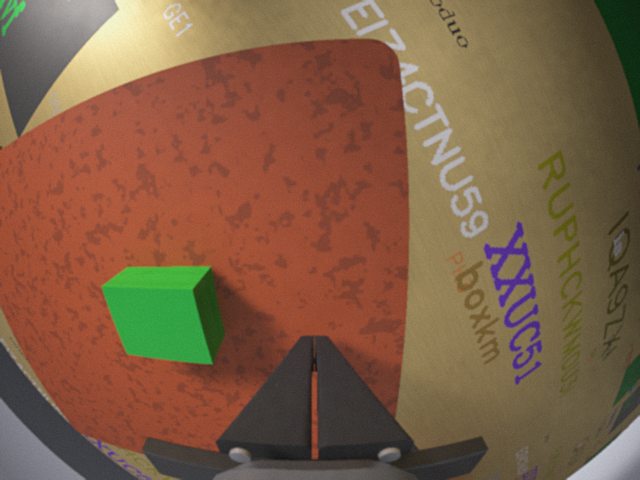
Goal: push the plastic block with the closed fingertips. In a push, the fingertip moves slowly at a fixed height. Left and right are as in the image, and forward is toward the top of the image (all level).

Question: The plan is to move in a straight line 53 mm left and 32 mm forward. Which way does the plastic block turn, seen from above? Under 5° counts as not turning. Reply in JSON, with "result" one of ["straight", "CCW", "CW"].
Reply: {"result": "CCW"}

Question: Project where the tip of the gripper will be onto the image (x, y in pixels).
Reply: (187, 273)

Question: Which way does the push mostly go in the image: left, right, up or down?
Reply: left

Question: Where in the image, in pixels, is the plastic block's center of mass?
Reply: (164, 313)

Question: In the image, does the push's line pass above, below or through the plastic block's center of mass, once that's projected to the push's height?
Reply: Above it
